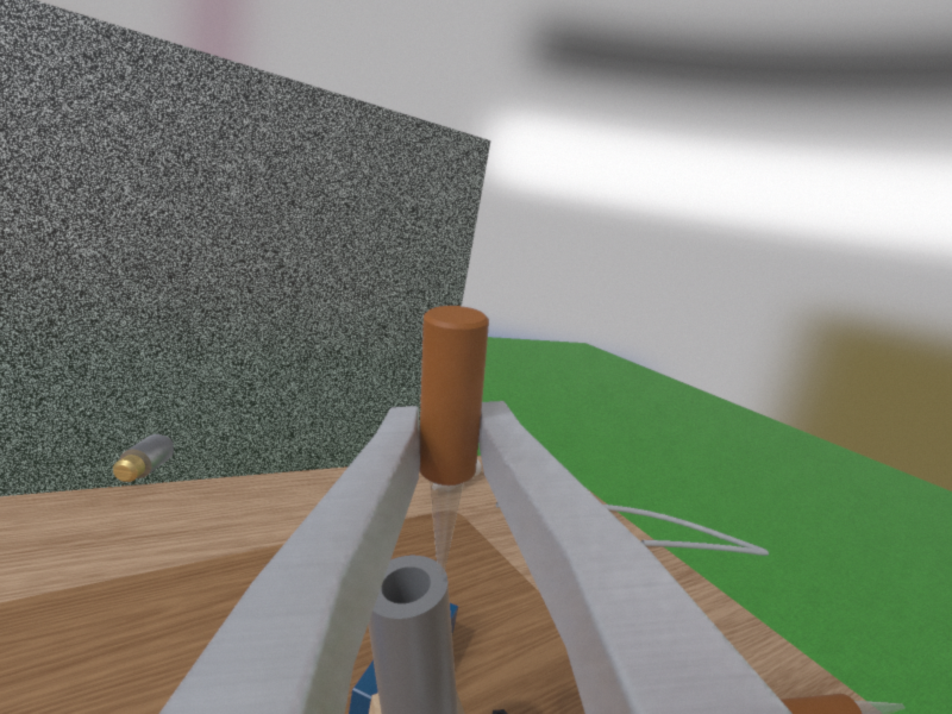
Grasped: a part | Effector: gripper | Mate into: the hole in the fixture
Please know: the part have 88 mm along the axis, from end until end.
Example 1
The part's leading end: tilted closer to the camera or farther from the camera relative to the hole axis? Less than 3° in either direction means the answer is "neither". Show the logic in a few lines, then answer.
Leading end at (441, 572)
50 mm back along its center line: (449, 441)
If it were straight, that would be at (429, 435)
The difference has a component of 6.9 px closer to the camera
At about 1.63 px/mm, that's 6.9 / 1.63 = 4.2 mm
Its rear end leans asin(4.2 / 50) = 5° that way, so its leading end points farther from the camera
So: Farther
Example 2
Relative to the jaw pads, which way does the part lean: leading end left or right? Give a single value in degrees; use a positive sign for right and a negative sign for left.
-6
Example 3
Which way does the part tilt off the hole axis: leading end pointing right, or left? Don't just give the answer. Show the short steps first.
Leading end at (441, 572)
50 mm back along its center line: (449, 441)
If it were straight, that would be at (429, 435)
The difference has a component of 17.8 px right
At about 3.45 px/mm, that's 17.8 / 3.45 = 5.2 mm
Its rear end leans asin(5.2 / 50) = 6° that way, so its leading end points left
So: Left
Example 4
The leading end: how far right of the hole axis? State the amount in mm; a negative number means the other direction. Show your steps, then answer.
Leading end at (441, 572), hole at (406, 584)
Gap along the axis ≈ 4.1 mm
Pushed straight in, it lands at (442, 582)
Its miss has a component of 36.1 px right
Scale that way ≈ 3.08 px/mm
Offset = 36.1 / 3.08 = 11.7 mm
So: 11.7
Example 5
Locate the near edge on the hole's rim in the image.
(407, 603)
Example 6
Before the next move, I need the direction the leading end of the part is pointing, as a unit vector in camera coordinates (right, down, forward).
[-0.07, 0.92, 0.38]
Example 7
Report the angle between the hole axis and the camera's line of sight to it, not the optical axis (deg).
48
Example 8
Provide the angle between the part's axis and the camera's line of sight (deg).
44
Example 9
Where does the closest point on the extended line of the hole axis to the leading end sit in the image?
(405, 574)
